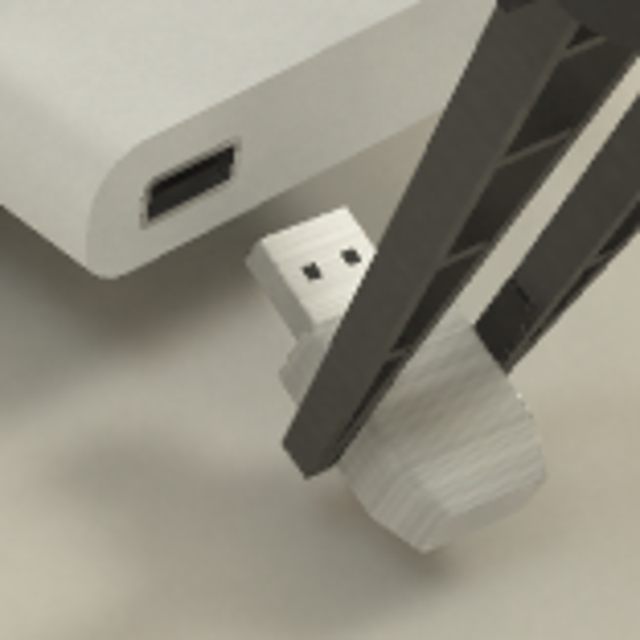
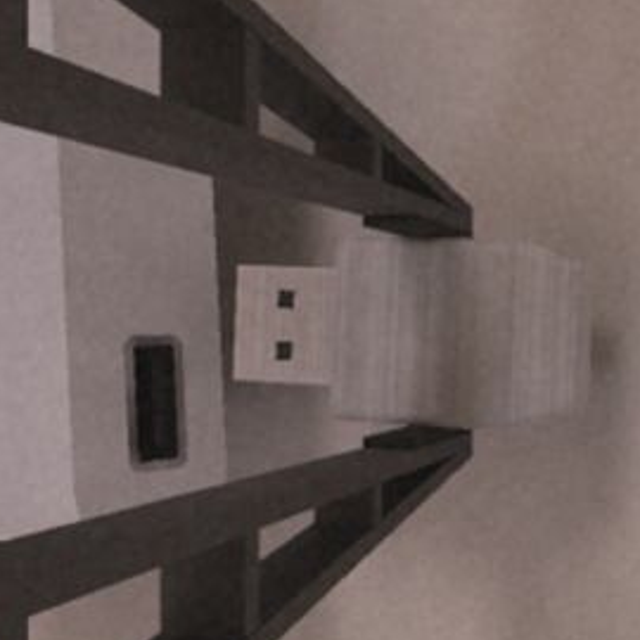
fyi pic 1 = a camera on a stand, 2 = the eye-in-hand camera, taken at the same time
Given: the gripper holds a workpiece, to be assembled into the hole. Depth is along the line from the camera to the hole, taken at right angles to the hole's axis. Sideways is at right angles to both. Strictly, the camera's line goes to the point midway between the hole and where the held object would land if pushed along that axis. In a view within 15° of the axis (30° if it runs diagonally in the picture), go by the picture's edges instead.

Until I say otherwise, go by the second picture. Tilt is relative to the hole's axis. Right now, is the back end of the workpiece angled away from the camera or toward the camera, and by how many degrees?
Away from the camera, 21 degrees

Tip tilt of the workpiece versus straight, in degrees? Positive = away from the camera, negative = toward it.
-21°

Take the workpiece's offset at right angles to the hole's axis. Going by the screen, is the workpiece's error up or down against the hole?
The error is up on the screen.

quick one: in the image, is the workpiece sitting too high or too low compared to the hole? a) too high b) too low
a

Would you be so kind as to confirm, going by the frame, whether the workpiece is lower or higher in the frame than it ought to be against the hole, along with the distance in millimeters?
Higher, 7.7 mm

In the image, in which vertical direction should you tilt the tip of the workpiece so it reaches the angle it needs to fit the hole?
Down

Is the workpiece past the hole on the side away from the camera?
Yes
